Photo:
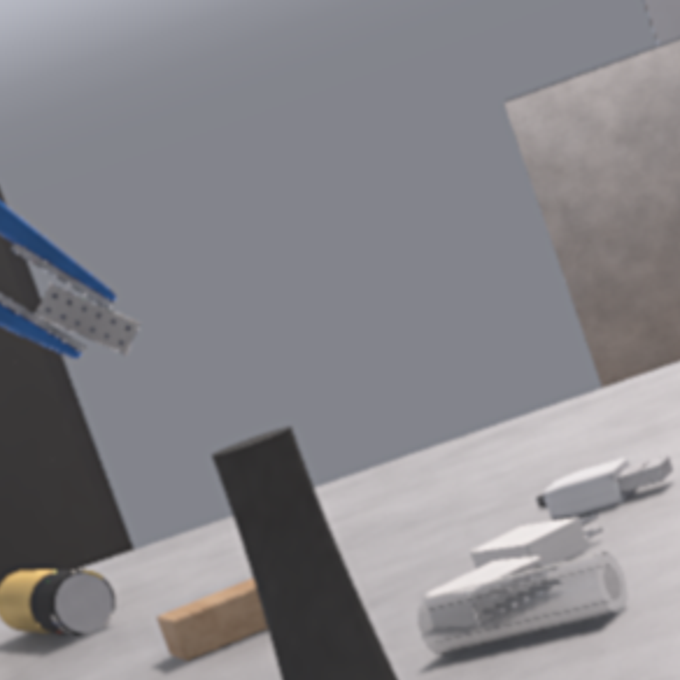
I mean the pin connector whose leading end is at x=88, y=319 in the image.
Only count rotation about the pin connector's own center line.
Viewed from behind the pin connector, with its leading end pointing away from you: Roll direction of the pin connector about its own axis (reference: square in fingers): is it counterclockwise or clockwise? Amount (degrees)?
clockwise, 8 degrees

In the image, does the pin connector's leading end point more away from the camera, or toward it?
toward

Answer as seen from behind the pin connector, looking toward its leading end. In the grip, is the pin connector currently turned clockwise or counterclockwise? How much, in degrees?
clockwise, 8 degrees

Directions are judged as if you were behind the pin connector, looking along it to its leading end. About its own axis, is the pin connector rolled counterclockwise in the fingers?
no
